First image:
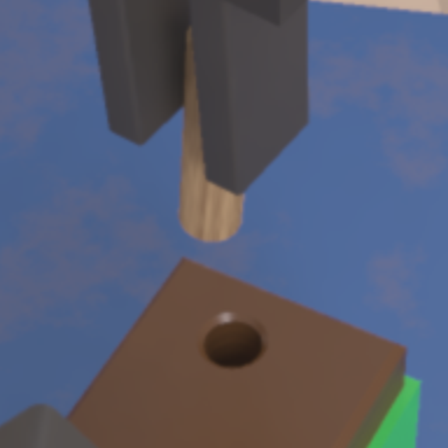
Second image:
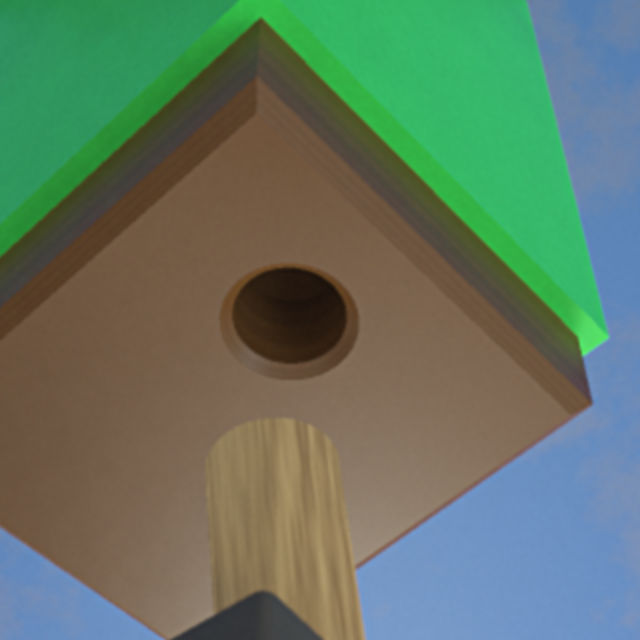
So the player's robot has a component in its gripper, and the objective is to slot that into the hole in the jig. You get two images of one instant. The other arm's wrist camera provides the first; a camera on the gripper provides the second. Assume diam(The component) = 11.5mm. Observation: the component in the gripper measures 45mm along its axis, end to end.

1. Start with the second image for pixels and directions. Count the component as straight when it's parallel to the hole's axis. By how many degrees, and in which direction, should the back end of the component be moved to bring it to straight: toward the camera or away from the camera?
4°, toward the camera
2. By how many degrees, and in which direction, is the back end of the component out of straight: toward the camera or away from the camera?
4°, away from the camera
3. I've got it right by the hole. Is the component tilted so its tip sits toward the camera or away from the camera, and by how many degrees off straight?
Tip toward the camera, 4°
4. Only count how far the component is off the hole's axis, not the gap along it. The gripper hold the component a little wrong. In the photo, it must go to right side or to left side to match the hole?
Right side
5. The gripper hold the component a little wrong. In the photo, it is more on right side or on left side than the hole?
Left side
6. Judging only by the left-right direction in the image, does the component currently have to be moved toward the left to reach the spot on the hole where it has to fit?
No
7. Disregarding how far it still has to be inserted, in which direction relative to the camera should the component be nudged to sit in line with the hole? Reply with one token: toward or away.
away
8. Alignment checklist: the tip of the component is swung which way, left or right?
left
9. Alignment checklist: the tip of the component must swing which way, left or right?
right
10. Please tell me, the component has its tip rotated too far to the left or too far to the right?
Too far to the left.
